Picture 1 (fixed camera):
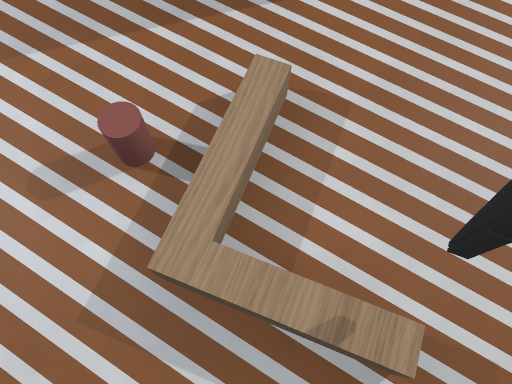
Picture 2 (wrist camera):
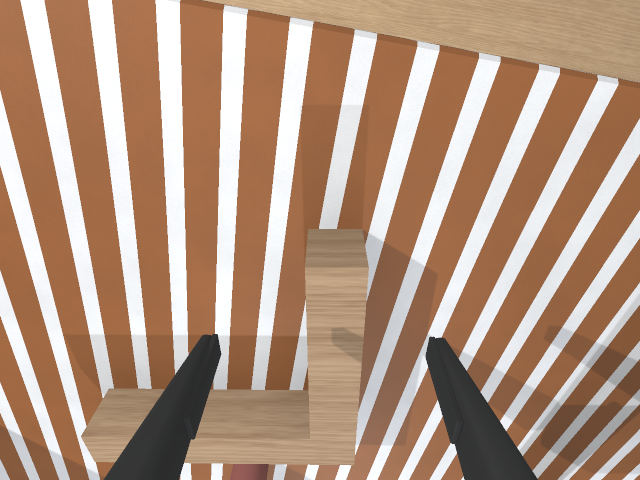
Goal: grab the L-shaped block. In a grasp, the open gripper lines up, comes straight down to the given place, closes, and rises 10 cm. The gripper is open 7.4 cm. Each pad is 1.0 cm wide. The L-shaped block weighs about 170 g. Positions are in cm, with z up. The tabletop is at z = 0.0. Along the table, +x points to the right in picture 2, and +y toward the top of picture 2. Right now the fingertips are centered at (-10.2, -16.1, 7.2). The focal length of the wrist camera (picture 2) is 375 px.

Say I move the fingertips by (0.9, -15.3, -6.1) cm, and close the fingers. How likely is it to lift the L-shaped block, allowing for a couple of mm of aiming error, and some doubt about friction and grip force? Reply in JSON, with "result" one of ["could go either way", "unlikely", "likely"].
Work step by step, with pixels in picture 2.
Open fingertips: (282, 435) and (387, 437)
Their height above the table: 1.1 cm
Way in: a finger hits the L-shaped block at (269, 464).
Answer: {"result": "unlikely"}

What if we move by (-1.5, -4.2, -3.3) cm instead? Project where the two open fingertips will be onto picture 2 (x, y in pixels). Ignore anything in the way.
(218, 355) and (368, 357)

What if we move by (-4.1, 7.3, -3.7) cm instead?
(99, 111) and (312, 112)
